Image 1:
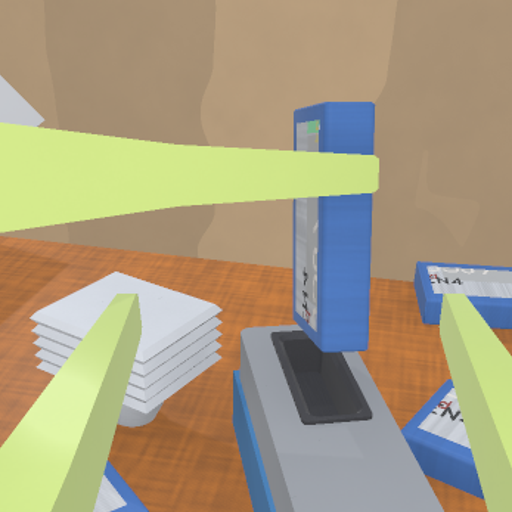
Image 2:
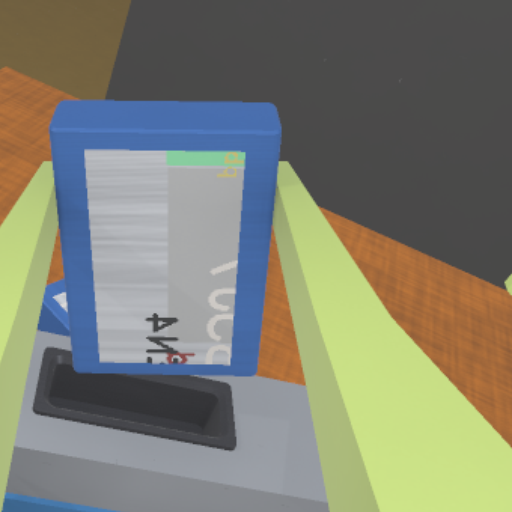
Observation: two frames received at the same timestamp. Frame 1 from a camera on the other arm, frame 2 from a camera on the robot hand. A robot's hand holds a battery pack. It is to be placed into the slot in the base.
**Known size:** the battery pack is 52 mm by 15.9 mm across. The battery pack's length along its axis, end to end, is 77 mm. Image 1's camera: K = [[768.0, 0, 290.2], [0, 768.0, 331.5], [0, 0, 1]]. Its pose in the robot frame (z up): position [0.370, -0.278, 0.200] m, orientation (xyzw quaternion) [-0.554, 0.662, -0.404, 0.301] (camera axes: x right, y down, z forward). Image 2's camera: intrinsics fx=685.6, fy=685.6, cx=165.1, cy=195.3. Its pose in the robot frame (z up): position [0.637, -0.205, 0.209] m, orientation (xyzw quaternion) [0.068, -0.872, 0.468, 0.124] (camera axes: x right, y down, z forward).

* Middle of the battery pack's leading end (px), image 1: (327, 333)
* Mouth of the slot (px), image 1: (317, 370)
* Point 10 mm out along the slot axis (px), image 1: (319, 347)
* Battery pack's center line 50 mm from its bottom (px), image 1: (329, 189)
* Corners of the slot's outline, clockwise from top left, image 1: (281, 336), (322, 334), (359, 410), (312, 414)
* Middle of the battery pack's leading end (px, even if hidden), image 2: (165, 355)
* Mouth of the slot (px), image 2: (138, 395)
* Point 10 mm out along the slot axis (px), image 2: (147, 373)
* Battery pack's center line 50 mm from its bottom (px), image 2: (165, 212)
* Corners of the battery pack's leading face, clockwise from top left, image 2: (81, 335), (251, 338), (255, 376), (74, 372)
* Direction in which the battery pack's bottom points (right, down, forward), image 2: [0.00, 0.84, 0.54]
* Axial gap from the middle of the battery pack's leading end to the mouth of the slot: 17.4 mm
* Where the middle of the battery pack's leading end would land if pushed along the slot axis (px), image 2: (149, 394)
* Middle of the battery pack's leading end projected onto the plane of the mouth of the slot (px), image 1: (323, 375)
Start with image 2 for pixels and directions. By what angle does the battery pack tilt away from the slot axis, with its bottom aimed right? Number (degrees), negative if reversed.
16
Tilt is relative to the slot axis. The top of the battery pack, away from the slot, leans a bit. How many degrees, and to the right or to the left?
16° to the left
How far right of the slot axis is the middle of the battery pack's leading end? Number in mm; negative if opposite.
2.8
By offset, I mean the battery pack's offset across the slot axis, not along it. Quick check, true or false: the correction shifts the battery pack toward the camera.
True
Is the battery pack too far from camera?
Yes
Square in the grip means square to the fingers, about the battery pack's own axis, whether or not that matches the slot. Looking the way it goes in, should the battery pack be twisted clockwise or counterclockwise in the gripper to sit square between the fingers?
It should be twisted counterclockwise in the gripper.
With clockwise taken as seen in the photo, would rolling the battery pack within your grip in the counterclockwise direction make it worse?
No
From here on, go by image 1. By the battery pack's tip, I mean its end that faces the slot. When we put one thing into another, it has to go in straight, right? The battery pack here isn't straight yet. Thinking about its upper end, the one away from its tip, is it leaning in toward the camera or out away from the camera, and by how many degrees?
Out away from the camera, 16 degrees.
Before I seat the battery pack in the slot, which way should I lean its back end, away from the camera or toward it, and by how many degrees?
Toward the camera, by 16 degrees.
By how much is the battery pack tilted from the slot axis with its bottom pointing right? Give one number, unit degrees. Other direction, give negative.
4
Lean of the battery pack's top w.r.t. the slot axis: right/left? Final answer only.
Left
